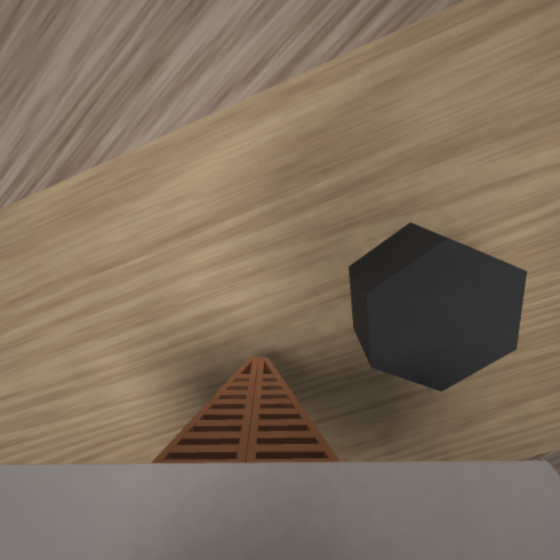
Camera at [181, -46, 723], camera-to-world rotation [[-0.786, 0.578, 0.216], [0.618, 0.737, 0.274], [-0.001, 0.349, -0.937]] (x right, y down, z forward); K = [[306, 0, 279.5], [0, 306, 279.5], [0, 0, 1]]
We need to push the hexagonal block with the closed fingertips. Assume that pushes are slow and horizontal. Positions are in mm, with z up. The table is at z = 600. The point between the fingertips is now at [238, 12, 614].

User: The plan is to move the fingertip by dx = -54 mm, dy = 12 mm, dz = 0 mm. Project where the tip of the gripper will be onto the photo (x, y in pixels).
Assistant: [382, 319]

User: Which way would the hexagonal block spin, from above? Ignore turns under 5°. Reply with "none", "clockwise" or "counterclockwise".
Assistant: none
